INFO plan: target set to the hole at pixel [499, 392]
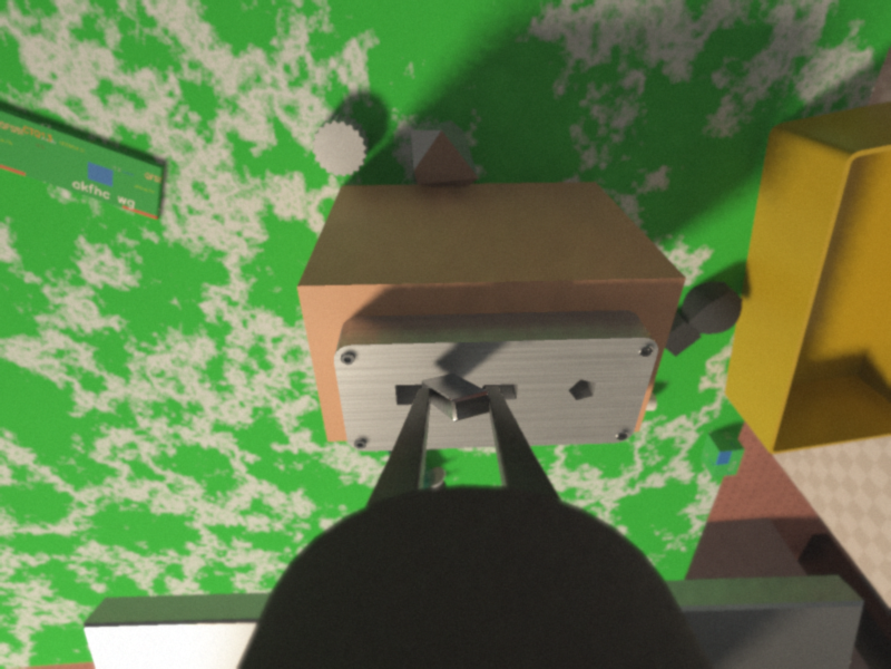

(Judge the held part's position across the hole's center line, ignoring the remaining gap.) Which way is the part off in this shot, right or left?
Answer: It's off to the left.
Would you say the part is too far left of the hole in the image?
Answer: Yes
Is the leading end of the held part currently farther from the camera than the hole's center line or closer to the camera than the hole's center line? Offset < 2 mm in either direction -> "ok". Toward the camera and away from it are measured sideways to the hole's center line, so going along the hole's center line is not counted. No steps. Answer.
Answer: Closer
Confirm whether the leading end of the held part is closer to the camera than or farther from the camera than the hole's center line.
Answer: Closer
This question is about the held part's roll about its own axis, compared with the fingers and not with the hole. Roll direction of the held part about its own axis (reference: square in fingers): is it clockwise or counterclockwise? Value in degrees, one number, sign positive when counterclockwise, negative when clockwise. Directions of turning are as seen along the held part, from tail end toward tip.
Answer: 4.8
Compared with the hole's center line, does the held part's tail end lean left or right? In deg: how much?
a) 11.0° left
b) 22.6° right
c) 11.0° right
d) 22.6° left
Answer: b
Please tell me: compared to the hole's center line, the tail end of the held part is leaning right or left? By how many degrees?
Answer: 22.6° right
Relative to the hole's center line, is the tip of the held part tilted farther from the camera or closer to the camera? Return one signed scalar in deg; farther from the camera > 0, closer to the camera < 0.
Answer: 23.6
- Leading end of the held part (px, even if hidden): [438, 385]
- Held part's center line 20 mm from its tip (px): [458, 398]
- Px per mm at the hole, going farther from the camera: 1.9
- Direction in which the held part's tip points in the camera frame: [-0.37, -0.13, 0.92]
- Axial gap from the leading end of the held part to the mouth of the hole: 4.4 mm
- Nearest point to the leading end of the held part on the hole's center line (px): [501, 399]
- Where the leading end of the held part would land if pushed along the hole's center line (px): [437, 378]
